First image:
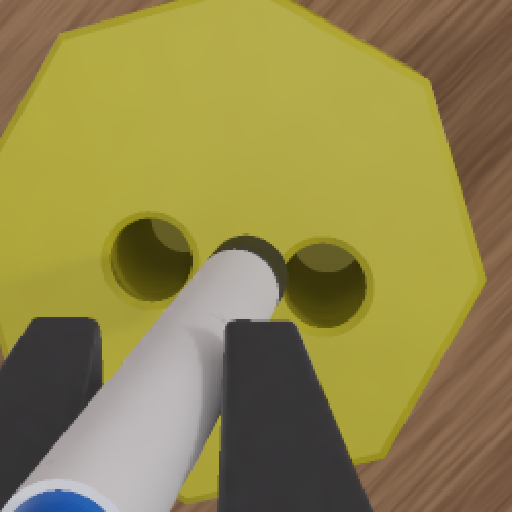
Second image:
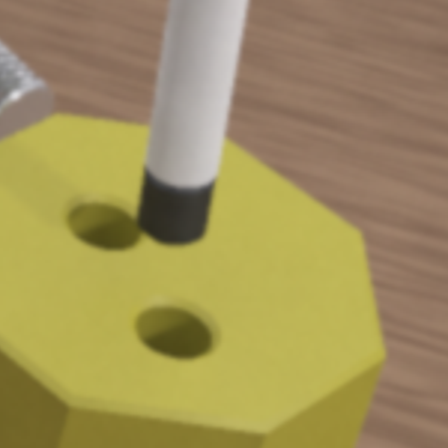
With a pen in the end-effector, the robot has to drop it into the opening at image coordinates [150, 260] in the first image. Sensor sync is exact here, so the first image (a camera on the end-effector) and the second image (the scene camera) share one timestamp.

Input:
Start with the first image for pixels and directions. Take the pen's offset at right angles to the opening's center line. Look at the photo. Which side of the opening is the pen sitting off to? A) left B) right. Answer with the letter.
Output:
B
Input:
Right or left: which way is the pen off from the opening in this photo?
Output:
It's off to the right.
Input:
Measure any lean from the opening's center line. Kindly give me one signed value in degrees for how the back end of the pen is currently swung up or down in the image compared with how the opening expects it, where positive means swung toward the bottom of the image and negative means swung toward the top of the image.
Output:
+2°
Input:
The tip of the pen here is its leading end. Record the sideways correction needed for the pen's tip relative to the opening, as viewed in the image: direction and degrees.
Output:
Left, 4°
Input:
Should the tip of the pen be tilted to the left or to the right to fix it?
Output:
The tip should be tilted to the left.
